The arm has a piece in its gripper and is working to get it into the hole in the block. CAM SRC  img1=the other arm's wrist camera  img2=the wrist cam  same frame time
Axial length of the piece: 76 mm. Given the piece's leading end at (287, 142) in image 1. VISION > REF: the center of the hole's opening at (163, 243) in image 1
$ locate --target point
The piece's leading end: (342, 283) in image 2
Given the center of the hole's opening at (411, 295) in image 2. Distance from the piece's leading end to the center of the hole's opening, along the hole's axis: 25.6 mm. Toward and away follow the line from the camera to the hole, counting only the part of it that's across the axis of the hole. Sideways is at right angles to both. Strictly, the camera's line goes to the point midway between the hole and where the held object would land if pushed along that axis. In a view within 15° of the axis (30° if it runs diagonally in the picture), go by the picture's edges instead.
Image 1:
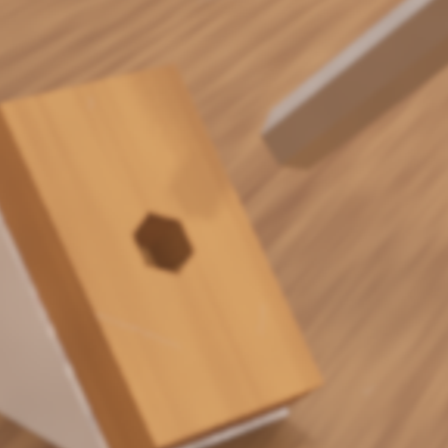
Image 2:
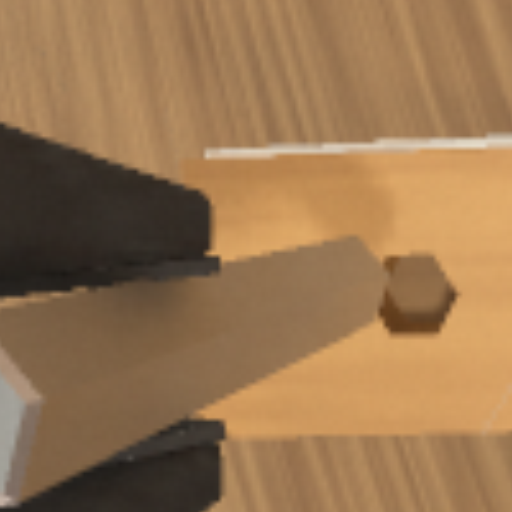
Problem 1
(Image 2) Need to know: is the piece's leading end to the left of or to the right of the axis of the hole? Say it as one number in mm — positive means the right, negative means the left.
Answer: -1.0

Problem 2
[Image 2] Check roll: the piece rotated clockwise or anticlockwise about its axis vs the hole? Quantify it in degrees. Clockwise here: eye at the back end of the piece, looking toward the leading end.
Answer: anticlockwise, 10°

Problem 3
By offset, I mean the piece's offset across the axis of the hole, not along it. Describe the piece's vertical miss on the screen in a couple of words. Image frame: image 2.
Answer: Too far up

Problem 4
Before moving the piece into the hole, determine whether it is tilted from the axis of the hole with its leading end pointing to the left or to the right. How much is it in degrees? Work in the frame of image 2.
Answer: left, 1°

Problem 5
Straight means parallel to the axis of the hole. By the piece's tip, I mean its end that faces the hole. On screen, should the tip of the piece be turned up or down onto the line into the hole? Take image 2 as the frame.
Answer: up

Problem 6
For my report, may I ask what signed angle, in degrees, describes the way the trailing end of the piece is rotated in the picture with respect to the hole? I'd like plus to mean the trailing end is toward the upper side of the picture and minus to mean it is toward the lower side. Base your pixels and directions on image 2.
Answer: +2°
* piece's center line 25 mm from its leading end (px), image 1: (416, 42)
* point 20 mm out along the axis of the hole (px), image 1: (241, 176)
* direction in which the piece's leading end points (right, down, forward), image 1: [-0.58, 0.29, 0.76]
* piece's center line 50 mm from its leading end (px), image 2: (152, 348)
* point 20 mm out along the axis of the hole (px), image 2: (370, 322)
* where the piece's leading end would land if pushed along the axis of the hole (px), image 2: (400, 255)
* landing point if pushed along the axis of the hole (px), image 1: (185, 229)
